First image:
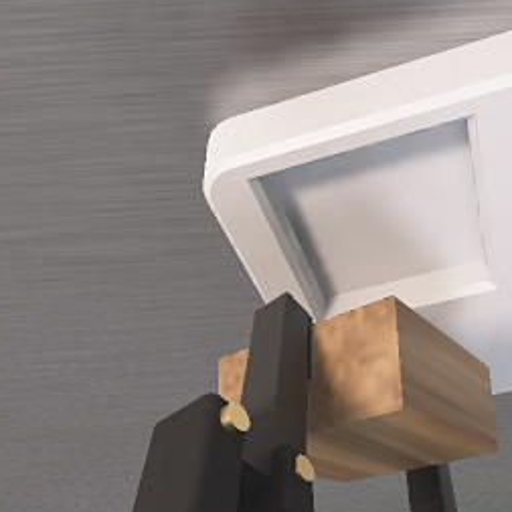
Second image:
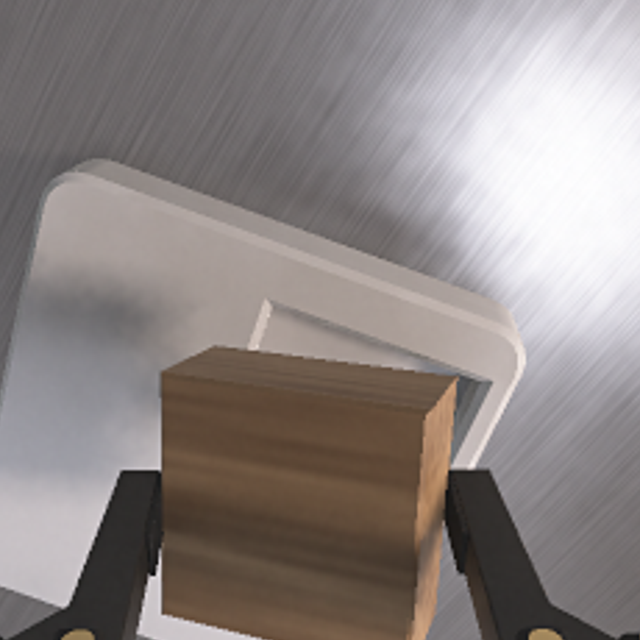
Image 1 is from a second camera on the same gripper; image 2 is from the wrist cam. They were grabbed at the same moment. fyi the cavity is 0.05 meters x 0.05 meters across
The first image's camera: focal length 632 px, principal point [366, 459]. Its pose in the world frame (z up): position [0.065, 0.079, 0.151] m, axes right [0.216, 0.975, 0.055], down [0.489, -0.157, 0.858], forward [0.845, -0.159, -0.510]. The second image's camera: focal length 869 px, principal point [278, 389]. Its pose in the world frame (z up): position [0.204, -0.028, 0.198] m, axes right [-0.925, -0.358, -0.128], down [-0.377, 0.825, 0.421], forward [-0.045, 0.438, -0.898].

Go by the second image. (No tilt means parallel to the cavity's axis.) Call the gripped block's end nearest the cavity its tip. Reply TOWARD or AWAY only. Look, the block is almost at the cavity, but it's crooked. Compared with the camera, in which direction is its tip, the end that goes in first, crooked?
AWAY
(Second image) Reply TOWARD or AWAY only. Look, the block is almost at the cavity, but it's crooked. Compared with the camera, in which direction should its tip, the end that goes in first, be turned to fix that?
TOWARD
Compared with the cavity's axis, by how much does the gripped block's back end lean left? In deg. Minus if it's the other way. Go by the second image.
+15.0
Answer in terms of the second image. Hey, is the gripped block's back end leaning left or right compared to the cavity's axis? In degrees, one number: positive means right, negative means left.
-15.0
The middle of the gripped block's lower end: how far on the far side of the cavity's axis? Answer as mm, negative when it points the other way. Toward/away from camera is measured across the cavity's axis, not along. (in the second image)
-10.4
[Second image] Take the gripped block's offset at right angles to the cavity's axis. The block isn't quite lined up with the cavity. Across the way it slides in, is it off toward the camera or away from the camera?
toward
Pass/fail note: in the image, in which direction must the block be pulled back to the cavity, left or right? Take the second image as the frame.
Right
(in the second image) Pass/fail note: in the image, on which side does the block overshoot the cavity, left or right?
Left
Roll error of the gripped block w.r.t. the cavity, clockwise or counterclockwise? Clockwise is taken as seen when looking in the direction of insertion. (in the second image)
Counterclockwise
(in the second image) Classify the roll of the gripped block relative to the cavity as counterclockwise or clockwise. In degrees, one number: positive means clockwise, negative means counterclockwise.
-18.9
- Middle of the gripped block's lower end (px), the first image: [359, 360]
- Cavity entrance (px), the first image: [385, 239]
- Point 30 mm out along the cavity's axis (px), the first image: [394, 325]
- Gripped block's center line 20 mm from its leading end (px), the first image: [364, 440]
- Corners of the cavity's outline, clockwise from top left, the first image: [258, 184], [468, 124], [490, 285], [324, 323]
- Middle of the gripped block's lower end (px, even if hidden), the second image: [325, 477]
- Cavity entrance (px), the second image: [338, 439]
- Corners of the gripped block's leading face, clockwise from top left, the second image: [220, 349], [453, 378], [432, 607], [217, 560]
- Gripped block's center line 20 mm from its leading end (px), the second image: [288, 516]
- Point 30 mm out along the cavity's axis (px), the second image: [328, 508]
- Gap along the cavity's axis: 35.1 mm
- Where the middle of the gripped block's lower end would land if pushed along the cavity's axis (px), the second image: [337, 398]
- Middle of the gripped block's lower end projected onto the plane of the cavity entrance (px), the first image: [353, 259]
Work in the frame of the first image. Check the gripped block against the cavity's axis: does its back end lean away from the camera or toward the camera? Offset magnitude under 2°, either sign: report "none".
Away
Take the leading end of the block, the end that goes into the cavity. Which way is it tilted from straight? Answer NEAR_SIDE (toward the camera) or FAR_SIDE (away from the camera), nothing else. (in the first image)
NEAR_SIDE
